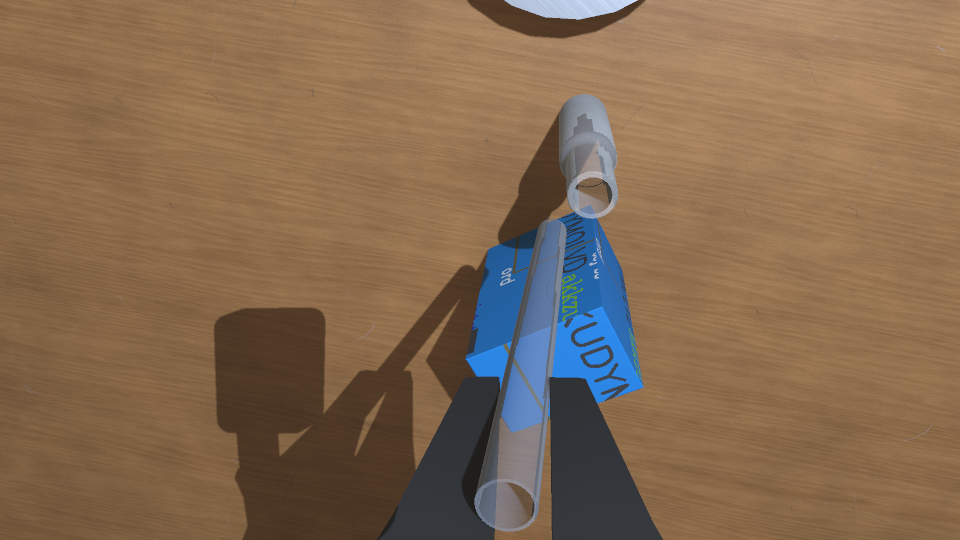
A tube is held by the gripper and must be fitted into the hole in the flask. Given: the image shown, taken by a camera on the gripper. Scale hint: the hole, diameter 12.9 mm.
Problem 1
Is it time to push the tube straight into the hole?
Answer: No. Swing the tube's back end 2° right and 7° away from the camera, pivoting on its leading end. Shift the tube 13 mm right. Then guide it straight in.
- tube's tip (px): (552, 232)
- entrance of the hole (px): (592, 195)
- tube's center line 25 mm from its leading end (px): (547, 260)
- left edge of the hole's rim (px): (572, 197)
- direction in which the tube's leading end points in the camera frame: [0.15, -0.35, 0.93]
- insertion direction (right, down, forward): [0.10, -0.45, 0.89]
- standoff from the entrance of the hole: 28 mm
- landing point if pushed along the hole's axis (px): (552, 198)
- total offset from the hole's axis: 13 mm
